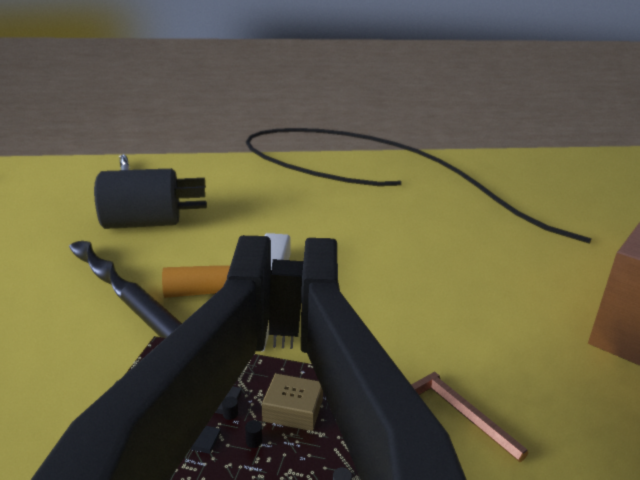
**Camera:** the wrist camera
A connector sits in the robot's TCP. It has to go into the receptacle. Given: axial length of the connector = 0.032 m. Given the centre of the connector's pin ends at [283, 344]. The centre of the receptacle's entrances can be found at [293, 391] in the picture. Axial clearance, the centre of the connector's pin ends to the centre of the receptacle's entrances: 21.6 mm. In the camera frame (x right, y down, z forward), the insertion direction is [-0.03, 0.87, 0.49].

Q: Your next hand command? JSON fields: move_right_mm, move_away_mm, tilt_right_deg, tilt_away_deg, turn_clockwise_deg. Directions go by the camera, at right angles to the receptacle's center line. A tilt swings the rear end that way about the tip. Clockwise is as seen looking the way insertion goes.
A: {"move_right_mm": 3.0, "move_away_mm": 1.9, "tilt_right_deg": -3, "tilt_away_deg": 11, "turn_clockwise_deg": 12}

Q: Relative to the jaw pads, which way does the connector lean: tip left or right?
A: left
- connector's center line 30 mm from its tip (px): [287, 272]
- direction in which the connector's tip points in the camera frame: [-0.09, 0.76, 0.64]
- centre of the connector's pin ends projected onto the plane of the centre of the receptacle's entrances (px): [284, 396]
